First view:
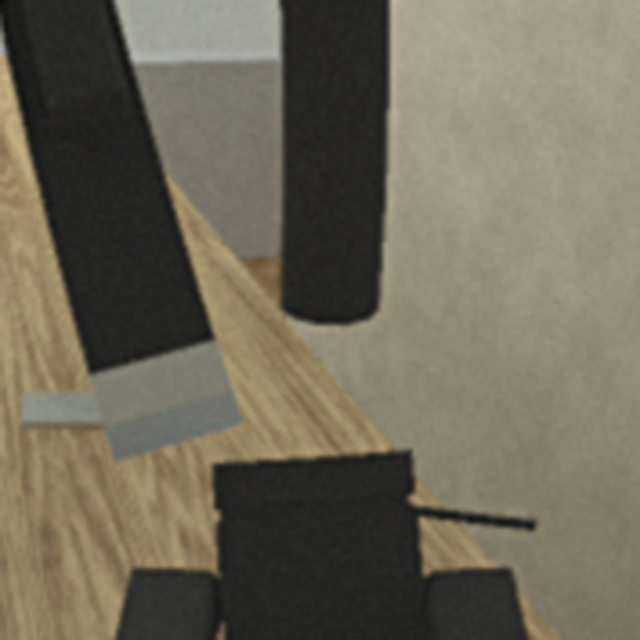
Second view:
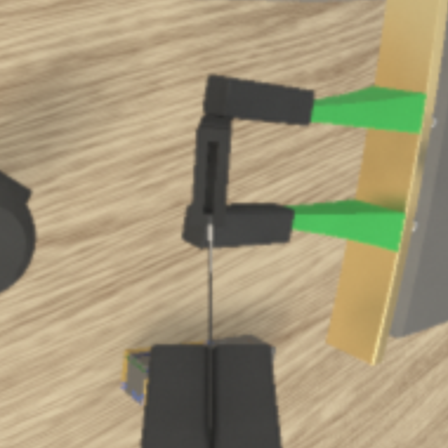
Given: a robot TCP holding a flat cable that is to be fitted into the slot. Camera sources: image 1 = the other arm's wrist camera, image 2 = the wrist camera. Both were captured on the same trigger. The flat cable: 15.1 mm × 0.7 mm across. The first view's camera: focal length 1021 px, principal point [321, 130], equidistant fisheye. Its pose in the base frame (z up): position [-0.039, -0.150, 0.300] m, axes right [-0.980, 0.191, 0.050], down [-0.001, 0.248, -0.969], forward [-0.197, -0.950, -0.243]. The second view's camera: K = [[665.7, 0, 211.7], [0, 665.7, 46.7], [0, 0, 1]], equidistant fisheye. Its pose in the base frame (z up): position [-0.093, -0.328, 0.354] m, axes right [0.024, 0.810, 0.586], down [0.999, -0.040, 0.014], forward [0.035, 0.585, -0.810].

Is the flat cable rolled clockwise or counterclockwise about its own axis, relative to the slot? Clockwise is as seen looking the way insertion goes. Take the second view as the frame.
Counterclockwise
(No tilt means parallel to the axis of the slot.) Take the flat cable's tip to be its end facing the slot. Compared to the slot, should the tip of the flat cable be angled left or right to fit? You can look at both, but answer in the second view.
Right.
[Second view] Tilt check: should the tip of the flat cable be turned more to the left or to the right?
right
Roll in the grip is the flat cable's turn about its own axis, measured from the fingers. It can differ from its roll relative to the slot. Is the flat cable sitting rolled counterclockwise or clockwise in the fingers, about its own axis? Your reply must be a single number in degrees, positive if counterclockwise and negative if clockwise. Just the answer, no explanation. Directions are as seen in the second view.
1
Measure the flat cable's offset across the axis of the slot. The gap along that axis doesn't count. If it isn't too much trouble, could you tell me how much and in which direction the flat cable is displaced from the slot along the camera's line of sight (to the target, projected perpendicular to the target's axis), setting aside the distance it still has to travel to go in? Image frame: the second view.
14 mm away from the camera
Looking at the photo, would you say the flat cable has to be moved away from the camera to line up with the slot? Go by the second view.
No
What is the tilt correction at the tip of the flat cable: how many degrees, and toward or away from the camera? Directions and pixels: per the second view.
14° away from the camera
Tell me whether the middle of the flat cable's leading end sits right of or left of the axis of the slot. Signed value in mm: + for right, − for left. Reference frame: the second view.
2
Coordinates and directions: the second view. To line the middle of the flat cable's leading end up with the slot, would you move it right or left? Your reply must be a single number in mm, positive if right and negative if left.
-2
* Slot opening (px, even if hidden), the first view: [310, 459]
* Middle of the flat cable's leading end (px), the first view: [179, 443]
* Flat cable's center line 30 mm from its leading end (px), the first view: [105, 195]
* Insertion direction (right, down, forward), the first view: [0.08, 0.91, -0.40]
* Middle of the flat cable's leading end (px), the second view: [210, 244]
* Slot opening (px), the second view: [210, 178]
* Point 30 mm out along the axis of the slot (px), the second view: [203, 217]
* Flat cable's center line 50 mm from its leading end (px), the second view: [211, 413]
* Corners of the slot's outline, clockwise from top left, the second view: [208, 141], [217, 142], [212, 214], [204, 213]
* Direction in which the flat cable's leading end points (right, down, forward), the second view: [0.00, -0.29, 0.96]
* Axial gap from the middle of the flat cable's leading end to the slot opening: 3 mm
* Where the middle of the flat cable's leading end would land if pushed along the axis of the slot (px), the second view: [210, 240]
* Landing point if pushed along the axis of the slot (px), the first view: [180, 466]
